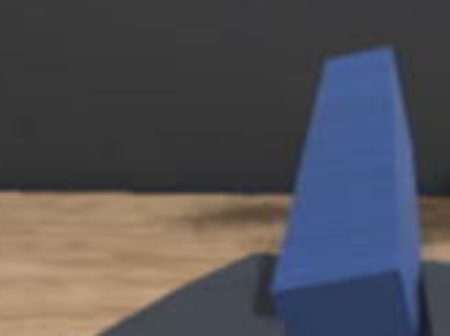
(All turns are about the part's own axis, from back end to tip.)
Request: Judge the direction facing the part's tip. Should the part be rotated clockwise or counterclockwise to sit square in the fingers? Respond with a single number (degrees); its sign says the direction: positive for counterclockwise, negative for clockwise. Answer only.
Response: 14.2

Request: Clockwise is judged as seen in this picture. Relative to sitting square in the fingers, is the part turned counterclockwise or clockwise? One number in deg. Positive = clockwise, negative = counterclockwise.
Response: -14.2

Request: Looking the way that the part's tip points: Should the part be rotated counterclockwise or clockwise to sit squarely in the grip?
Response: clockwise
